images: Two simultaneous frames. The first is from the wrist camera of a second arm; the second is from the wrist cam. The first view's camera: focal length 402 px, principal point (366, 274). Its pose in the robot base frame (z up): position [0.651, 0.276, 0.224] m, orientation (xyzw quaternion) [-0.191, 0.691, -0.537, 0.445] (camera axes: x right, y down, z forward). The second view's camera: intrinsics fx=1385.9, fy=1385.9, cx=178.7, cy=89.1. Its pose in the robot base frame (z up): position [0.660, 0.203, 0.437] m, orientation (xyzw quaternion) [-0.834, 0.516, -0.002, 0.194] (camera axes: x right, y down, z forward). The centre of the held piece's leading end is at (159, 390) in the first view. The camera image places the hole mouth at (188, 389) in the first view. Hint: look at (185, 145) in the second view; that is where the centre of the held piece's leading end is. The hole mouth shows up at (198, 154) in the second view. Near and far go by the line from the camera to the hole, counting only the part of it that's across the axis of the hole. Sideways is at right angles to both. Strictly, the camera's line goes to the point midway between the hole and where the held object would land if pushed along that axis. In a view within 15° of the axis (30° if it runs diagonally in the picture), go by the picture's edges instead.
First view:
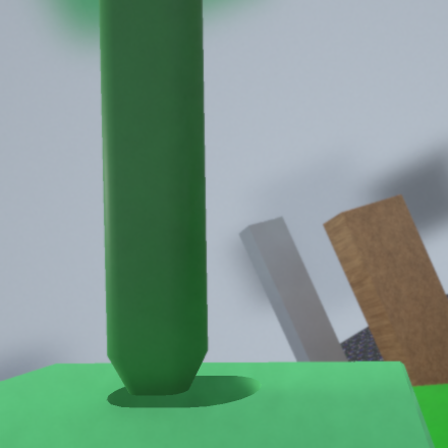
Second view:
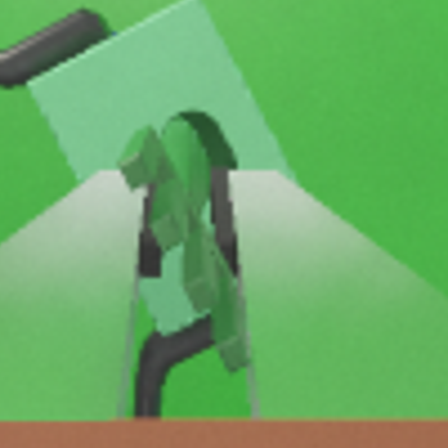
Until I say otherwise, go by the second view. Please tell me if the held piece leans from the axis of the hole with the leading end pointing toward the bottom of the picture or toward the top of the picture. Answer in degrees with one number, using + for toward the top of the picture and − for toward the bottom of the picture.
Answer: 0

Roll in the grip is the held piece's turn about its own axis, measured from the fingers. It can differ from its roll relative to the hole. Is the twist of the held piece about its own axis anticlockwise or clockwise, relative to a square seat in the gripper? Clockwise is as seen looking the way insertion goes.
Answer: Anticlockwise

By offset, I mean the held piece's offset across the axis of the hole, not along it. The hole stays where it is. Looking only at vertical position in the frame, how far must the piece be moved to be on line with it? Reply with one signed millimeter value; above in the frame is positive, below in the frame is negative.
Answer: -1.6 mm

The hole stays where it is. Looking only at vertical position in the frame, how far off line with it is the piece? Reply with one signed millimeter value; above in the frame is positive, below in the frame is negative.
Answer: +1.6 mm

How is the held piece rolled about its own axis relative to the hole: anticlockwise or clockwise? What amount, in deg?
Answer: 0 degrees
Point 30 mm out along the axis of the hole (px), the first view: (182, 106)
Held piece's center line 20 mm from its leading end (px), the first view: (156, 197)
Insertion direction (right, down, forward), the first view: [0.01, 1.00, 0.03]
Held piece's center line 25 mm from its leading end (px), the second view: (185, 157)
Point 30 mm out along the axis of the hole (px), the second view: (200, 171)
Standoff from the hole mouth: 0.03 cm
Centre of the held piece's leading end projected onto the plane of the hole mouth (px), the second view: (185, 145)
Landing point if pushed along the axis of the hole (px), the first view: (159, 393)
